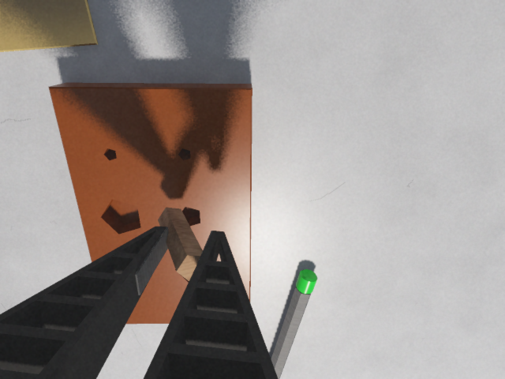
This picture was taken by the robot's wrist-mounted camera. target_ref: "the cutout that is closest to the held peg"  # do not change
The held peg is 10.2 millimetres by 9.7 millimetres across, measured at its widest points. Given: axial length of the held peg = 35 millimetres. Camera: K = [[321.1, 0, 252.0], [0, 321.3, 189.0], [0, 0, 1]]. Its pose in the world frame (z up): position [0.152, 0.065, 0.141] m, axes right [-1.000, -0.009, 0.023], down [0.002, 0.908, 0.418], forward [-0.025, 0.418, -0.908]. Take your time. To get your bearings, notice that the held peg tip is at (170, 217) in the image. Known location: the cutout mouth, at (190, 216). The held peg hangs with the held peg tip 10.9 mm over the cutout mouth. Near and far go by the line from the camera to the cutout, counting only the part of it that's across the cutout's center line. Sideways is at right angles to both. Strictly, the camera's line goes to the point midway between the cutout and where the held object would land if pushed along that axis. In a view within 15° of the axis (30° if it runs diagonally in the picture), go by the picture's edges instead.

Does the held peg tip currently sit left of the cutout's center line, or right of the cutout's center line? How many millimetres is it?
left, 7.6 mm
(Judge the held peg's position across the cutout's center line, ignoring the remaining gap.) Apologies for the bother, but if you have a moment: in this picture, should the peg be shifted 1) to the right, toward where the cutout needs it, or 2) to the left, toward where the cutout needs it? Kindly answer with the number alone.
1
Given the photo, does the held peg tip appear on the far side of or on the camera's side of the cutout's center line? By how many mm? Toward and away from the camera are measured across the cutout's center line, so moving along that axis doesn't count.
camera's side, 3.4 mm
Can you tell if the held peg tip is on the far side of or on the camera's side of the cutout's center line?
camera's side
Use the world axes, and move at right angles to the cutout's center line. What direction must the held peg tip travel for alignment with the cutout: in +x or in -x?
-x
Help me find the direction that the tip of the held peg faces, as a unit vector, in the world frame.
[0.39, 0.00, -0.92]
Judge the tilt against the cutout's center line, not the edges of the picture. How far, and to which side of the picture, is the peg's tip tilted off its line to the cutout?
21.2° to the left
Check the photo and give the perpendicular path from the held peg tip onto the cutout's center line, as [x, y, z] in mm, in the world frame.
[-5.8, 6.0, 0.0]
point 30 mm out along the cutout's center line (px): (177, 257)
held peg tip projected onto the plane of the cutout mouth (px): (176, 205)
